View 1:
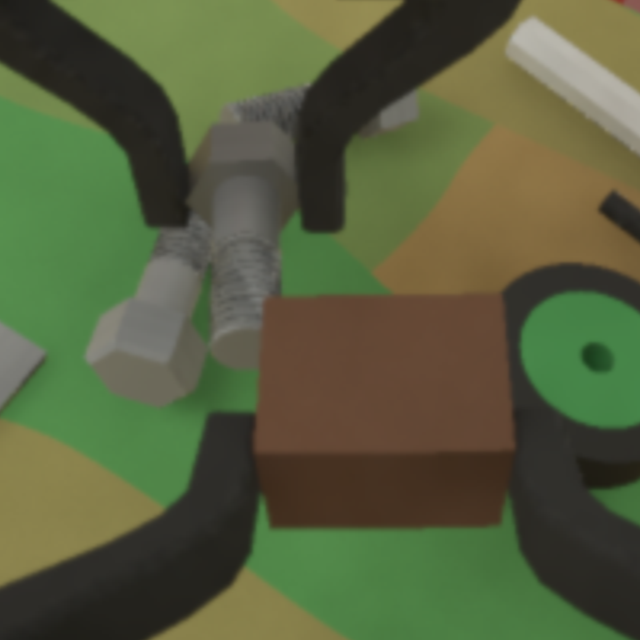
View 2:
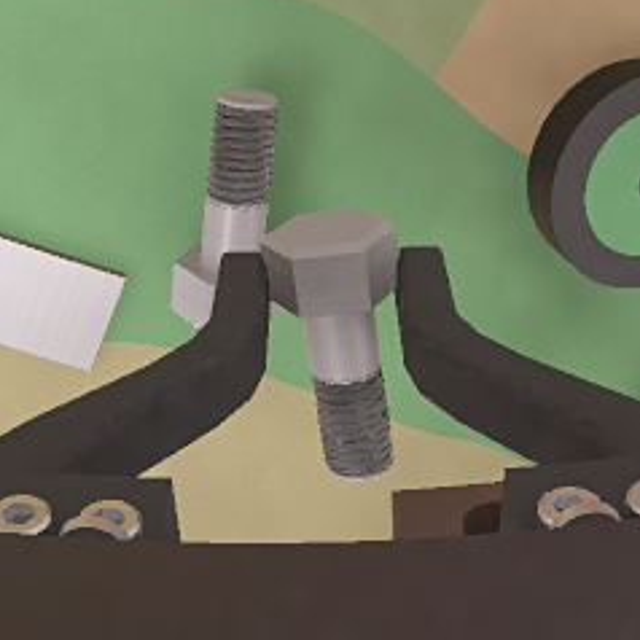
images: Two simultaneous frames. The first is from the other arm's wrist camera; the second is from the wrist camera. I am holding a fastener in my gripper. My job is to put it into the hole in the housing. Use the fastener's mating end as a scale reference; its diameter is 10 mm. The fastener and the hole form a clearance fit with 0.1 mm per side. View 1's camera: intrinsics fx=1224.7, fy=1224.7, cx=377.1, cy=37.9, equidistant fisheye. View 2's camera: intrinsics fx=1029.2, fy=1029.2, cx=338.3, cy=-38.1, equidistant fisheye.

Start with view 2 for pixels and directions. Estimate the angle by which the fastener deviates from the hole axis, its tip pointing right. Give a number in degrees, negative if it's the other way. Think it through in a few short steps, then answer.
Tip at (360, 463)
30 mm back along its center line: (333, 276)
If it were straight, that would be at (350, 283)
The difference has a component of 18.1 px left
At about 7.61 px/mm, that's 18.1 / 7.61 = 2.4 mm
Its back end leans asin(2.4 / 30) = 5° that way, so its tip points right
So: 5
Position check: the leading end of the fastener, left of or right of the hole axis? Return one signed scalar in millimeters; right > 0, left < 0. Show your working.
Tip at (360, 463), hole at (498, 524)
Gap along the axis ≈ 4.9 mm
Pushed straight in, it lands at (361, 488)
Its miss has a component of 136.5 px left
Scale that way ≈ 7.13 px/mm
Offset = 136.5 / 7.13 = 19.1 mm
So: -19.1
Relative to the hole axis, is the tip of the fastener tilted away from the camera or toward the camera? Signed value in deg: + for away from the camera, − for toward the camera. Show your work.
Tip at (360, 463)
30 mm back along its center line: (333, 276)
If it were straight, that would be at (350, 283)
The difference has a component of 8.9 px away from the camera
At about 3.54 px/mm, that's 8.9 / 3.54 = 2.5 mm
Its back end leans asin(2.5 / 30) = 5° that way, so its tip points toward the camera
So: -5
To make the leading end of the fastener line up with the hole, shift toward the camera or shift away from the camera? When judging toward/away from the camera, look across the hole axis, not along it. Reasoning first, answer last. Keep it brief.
View 2: tip at (360, 463), hole at (498, 524)
View 1: tip at (246, 349), hole at (387, 337)
Let g be the gap along the axis, d the offset away from view 2's camera, and s the offset to the right in view 2
s ≈ -19.2 mm
In view 2 it looks 8.4 mm out along the axis: 0.75 g + 0.66 d + 0.06 s = 8.4
In view 1 it looks -1.6 mm out along the axis: 0.84 g - 0.54 d + 0.04 s = -1.6
Solving: g = 4.8 mm, d = 9.0 mm
So: Toward
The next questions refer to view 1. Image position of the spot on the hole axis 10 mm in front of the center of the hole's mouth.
(387, 270)
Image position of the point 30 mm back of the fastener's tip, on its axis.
(246, 188)
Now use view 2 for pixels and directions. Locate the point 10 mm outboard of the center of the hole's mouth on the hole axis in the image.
(500, 469)
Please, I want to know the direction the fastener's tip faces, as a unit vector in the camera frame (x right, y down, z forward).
[0.13, 0.99, 0.09]
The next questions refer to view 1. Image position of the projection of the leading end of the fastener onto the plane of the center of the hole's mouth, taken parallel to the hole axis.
(244, 381)
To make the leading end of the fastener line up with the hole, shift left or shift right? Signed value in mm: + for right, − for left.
17.6
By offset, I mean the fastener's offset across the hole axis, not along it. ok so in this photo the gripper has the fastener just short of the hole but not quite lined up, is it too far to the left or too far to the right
too far to the left
